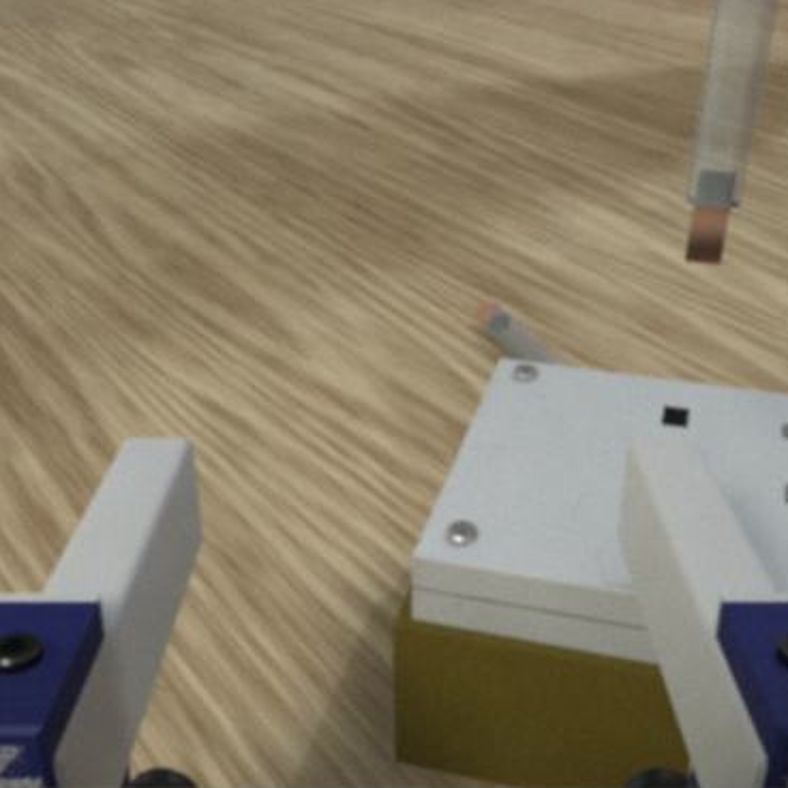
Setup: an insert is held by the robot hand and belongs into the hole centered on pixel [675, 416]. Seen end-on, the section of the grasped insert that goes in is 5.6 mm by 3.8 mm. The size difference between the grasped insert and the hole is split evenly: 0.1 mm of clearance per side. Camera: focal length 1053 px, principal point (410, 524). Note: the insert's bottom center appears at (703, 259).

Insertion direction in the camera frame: [0.01, 0.80, 0.61]
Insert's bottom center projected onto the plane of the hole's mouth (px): (654, 545)
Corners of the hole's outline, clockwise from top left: (664, 405), (689, 409), (687, 427), (661, 424)
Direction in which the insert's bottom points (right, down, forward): [-0.06, 0.91, 0.42]
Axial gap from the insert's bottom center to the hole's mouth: 40.6 mm
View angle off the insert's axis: 81°
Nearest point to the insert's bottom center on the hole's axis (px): (719, 160)
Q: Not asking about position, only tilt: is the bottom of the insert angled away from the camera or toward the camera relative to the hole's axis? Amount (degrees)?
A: Toward, 13°
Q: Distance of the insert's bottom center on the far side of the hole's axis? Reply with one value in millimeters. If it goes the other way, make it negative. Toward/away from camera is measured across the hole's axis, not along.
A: -34.4
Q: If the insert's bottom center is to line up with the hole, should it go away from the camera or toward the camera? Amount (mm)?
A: Away, 34.4 mm
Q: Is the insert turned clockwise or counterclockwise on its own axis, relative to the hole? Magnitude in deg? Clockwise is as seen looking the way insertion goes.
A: Clockwise, 1°
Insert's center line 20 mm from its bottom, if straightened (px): (736, 68)
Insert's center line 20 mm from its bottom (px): (736, 63)
